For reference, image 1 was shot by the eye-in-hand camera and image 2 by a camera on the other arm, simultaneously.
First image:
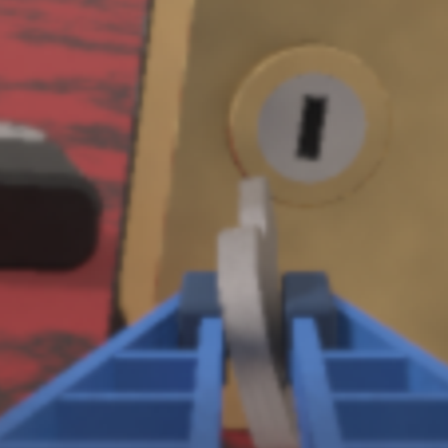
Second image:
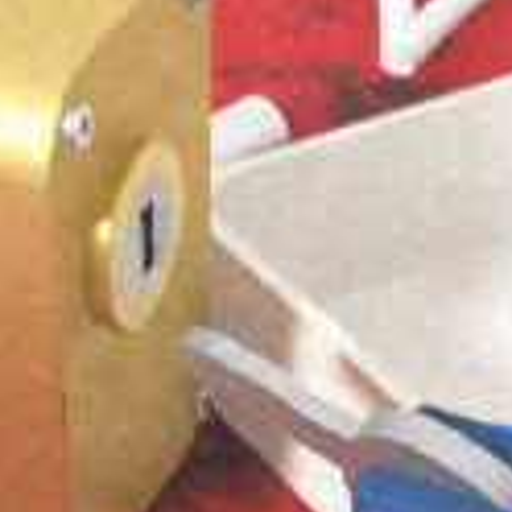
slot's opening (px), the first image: (311, 128)
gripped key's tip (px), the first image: (257, 185)
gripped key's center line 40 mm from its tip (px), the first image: (262, 386)
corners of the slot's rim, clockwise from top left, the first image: (304, 94), (328, 96), (319, 161), (294, 158)
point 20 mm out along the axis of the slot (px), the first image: (353, 163)
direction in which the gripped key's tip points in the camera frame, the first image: [0.00, -0.49, 0.87]
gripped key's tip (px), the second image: (184, 339)
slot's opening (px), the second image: (147, 238)
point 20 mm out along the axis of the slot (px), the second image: (323, 276)
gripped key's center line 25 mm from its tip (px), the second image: (383, 463)
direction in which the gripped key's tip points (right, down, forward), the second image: [-0.82, -0.55, 0.17]
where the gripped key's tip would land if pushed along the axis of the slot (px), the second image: (120, 324)
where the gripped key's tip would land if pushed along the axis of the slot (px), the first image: (245, 171)

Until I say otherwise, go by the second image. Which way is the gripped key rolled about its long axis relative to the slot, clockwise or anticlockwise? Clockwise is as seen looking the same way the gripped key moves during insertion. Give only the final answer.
anticlockwise

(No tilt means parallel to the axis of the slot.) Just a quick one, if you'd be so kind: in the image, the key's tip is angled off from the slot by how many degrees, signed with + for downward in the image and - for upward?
-18°

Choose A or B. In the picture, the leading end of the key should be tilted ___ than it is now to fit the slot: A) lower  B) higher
A

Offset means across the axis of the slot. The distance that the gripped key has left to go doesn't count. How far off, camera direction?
2.5 mm too close to the camera.

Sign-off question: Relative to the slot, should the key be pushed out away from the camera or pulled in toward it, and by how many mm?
Out away from the camera, 2.5 mm

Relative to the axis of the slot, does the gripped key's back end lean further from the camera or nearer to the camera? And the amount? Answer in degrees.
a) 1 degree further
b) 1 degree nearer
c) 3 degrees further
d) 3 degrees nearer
c

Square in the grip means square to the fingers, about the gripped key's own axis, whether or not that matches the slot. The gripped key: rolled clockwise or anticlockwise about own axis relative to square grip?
anticlockwise

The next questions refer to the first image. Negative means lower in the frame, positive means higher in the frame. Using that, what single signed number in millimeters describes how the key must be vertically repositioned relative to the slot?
+5.2 mm

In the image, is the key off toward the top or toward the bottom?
Bottom

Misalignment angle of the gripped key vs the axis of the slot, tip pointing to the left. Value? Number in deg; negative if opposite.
-10

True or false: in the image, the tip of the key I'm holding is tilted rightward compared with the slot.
True
